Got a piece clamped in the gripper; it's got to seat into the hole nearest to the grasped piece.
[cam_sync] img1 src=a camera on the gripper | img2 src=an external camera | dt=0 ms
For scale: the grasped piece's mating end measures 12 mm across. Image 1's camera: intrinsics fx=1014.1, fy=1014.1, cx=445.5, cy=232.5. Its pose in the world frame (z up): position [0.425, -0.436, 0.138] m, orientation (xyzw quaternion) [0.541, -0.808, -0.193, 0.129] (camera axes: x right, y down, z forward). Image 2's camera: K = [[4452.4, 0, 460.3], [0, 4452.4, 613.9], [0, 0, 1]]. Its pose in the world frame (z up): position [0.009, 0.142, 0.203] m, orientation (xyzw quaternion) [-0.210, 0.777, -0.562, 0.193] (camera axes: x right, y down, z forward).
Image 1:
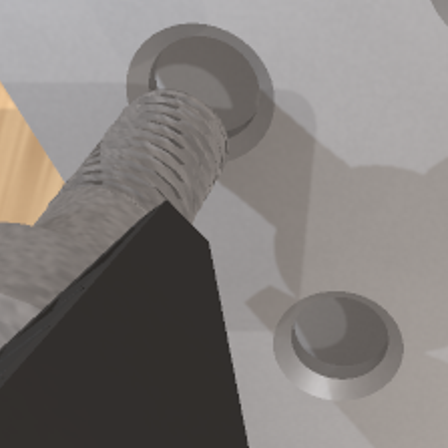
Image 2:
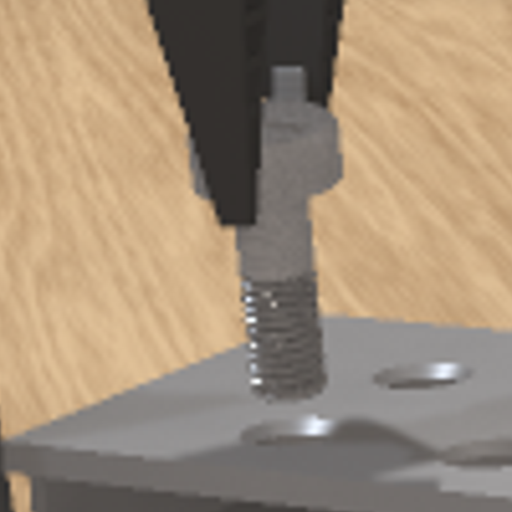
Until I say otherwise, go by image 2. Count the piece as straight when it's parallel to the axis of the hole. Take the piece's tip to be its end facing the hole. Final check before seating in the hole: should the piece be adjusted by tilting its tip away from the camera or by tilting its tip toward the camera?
It should be adjusted by tilting its tip 9° toward the camera.
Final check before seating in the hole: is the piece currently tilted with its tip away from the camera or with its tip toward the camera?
It is tilted with its tip 9° away from the camera.
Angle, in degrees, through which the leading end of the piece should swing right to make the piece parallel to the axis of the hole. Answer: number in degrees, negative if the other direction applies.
-1
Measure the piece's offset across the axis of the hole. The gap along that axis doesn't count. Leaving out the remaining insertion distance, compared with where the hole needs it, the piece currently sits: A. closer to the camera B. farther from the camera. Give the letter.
A
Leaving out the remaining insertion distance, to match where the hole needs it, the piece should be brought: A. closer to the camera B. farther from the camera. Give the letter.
B
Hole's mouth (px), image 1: (200, 96)
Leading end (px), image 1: (176, 136)
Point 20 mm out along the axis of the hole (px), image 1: (155, 165)
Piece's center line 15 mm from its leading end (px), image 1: (126, 212)
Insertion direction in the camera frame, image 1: [0.00, -0.45, 0.89]
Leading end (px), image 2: (289, 387)
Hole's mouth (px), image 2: (292, 432)
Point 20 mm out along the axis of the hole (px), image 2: (282, 306)
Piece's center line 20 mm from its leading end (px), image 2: (277, 266)
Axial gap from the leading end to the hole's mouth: 7.6 mm
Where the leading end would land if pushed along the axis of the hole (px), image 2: (293, 435)
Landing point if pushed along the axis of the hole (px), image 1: (192, 112)
